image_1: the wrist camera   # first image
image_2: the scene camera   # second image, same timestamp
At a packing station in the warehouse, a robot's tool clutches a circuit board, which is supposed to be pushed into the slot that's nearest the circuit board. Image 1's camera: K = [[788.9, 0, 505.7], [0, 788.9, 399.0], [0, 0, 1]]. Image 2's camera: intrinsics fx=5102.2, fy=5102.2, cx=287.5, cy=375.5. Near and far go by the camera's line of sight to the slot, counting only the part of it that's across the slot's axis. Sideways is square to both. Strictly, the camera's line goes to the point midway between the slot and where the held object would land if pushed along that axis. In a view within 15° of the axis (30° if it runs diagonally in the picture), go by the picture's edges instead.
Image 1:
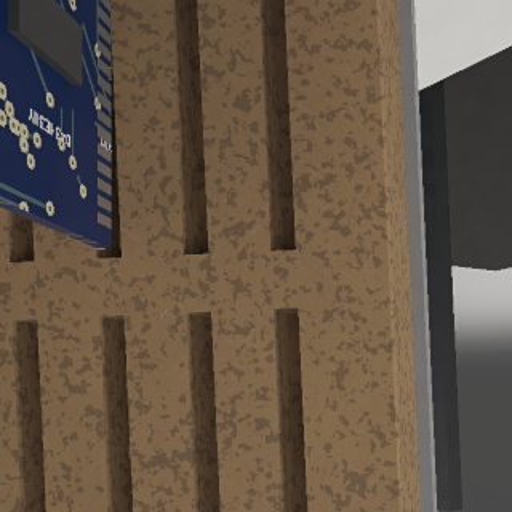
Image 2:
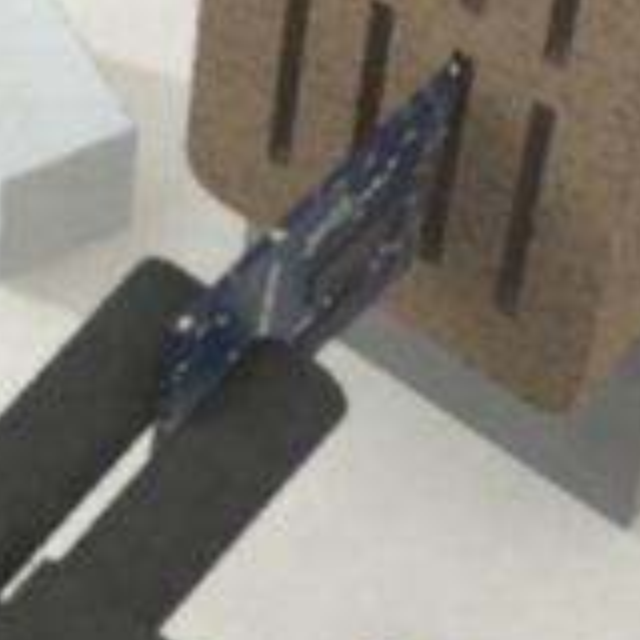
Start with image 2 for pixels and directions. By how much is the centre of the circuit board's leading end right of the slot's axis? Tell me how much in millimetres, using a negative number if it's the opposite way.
-1.0
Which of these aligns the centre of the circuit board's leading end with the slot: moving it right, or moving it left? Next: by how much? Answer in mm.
Right, 1.0 mm
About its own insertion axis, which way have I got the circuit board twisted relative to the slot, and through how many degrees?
Clockwise, through 3 degrees.
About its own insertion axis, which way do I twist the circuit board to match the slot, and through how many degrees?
Counterclockwise, through 3 degrees.
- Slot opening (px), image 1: (101, 84)
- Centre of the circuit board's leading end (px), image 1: (105, 79)
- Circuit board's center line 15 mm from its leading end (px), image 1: (41, 19)
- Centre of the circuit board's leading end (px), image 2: (430, 164)
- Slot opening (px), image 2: (445, 162)
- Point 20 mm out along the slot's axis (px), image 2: (339, 281)
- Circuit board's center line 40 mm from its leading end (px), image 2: (194, 390)
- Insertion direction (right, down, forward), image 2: [0.59, -0.67, 0.45]
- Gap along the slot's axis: 1.1 mm
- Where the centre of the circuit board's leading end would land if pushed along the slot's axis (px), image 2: (436, 158)
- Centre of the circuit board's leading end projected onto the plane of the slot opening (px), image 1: (109, 83)
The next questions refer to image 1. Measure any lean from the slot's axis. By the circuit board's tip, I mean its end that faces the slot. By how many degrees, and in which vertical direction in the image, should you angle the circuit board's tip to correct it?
3° up
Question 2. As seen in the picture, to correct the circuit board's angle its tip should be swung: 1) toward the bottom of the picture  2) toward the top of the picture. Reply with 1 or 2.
2
